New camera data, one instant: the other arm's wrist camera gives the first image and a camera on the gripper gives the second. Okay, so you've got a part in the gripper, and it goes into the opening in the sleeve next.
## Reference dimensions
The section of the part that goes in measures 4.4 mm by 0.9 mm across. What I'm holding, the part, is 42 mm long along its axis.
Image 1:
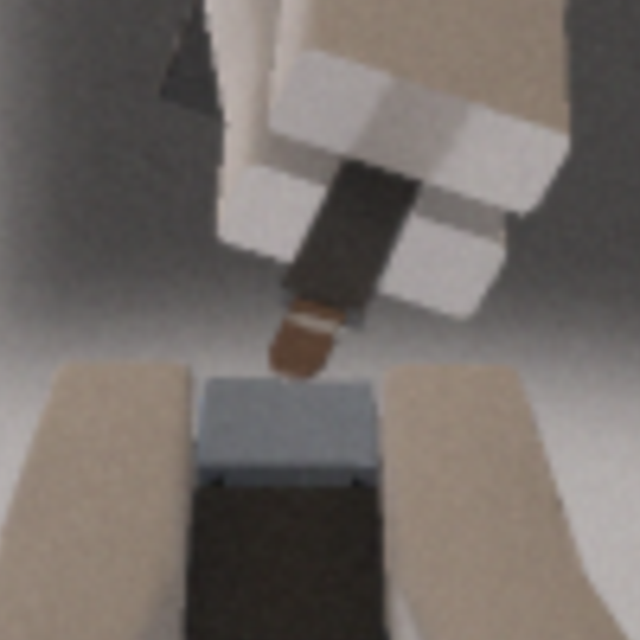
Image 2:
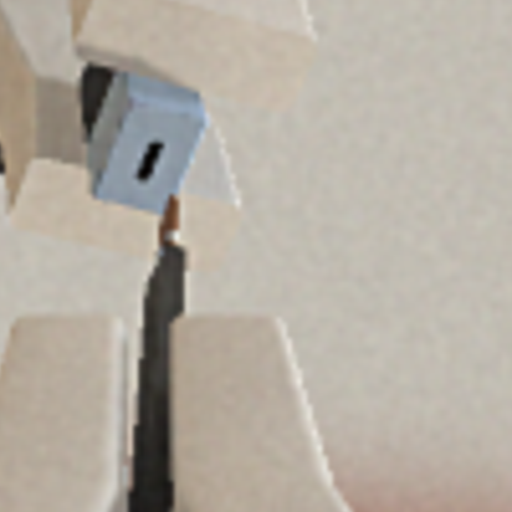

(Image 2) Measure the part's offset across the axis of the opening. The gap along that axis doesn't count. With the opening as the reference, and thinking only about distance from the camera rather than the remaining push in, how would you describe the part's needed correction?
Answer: Closer to the camera

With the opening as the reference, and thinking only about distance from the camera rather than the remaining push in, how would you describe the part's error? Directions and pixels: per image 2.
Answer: Further from the camera than the target

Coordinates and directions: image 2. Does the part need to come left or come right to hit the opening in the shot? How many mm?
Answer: Left, 1.2 mm

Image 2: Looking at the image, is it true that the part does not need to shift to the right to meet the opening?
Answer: Yes

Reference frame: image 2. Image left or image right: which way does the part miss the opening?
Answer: Image right

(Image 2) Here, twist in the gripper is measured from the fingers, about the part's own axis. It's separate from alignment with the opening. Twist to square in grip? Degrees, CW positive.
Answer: -16°

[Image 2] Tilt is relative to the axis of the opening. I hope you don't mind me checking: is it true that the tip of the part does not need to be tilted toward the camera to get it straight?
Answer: Yes

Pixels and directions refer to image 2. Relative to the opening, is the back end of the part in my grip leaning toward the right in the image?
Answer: No

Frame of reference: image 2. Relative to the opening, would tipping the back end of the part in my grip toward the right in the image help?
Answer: Yes
